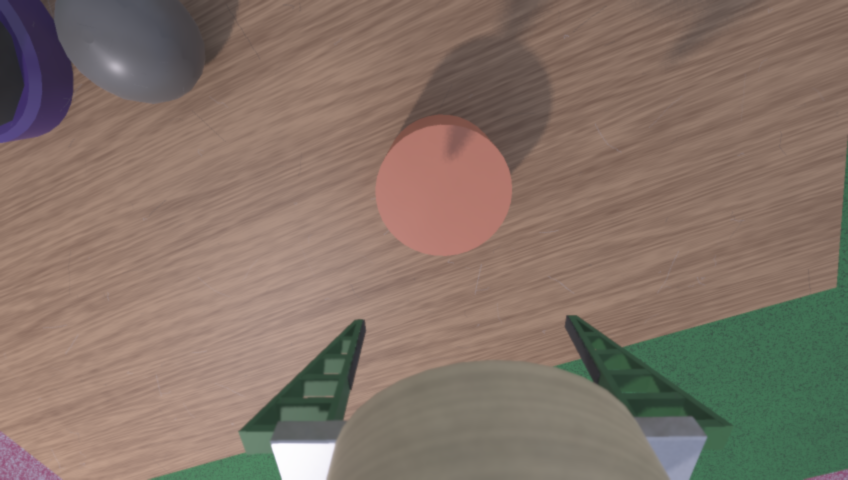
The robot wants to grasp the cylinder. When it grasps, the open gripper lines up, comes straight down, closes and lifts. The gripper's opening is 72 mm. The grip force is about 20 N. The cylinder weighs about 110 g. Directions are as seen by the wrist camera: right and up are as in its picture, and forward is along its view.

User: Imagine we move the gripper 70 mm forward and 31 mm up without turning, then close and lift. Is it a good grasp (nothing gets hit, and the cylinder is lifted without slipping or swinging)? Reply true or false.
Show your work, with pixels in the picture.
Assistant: Open fingertips: [385, 240] and [516, 236]
Their height above the table: 19 mm
Way in: clear.
The fingers overlap it by 20 mm from their tips.
They meet a corner or a slope.
That's too steep for friction to hold.
Answer: false

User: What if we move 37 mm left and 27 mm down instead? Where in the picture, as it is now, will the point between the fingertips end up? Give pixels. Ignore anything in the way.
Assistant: [363, 397]
